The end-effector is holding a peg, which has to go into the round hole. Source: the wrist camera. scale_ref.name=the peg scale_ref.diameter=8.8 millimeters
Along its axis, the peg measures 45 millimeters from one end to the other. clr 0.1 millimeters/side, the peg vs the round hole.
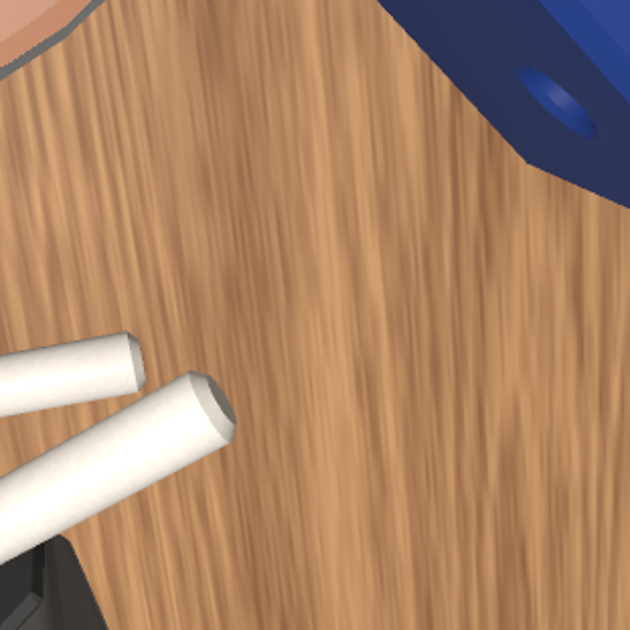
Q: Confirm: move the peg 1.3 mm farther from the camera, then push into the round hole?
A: Not yet. Tilt the peg's tail end 13° down in the image, pivoting on its tip. Then make that move, and slide it straight in.
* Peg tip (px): [221, 399]
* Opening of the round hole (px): [556, 101]
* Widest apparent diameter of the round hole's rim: 94 px
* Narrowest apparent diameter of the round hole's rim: 22 px
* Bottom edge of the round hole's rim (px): [591, 133]
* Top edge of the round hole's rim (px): [521, 70]
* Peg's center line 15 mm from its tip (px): [105, 463]
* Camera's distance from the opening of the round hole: 10.8 cm
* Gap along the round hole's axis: 44.3 mm
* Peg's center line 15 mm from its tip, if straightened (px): [123, 488]
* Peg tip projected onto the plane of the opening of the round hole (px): [557, 98]
